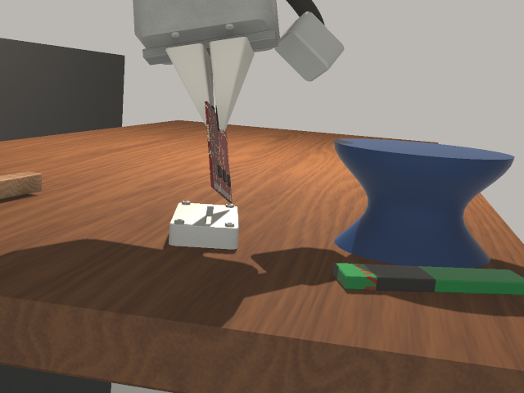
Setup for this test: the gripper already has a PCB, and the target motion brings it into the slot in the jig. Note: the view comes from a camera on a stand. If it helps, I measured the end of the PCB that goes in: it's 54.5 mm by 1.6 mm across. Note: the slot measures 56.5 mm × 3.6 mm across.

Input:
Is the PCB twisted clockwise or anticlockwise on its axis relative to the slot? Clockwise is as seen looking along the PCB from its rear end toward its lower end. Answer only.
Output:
Clockwise
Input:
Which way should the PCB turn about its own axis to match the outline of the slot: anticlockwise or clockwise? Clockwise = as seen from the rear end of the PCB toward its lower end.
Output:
Anticlockwise
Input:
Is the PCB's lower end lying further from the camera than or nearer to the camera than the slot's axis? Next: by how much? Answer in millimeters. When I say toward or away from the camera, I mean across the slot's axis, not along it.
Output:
Unclear from this view: probably between 7.0 mm nearer and 6.0 mm further. I'd look again from closer, or from another side.
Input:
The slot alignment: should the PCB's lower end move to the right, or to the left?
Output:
Left
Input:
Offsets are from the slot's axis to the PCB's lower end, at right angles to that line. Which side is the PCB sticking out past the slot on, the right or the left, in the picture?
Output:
right
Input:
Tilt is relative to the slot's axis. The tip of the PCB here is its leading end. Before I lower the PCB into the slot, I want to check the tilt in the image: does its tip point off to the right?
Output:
Yes
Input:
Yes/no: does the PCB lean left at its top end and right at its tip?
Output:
yes
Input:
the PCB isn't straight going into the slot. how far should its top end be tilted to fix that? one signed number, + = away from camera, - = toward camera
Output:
-21°
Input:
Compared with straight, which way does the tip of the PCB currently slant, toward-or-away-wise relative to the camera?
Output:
Toward the camera
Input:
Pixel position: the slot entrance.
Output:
(209, 214)
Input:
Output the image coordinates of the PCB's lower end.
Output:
(222, 195)
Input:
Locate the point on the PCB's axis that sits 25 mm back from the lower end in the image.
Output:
(219, 156)
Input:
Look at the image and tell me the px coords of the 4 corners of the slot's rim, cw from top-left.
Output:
(207, 206), (213, 206), (211, 224), (204, 223)
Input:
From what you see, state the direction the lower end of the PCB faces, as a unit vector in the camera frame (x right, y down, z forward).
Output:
[0.08, 0.98, -0.19]
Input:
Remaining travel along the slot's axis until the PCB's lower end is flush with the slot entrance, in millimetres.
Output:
12.6 mm
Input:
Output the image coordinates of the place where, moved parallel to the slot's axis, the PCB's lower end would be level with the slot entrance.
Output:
(221, 215)
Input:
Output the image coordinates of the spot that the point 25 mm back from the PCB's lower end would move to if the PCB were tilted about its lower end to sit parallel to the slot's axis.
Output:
(225, 155)
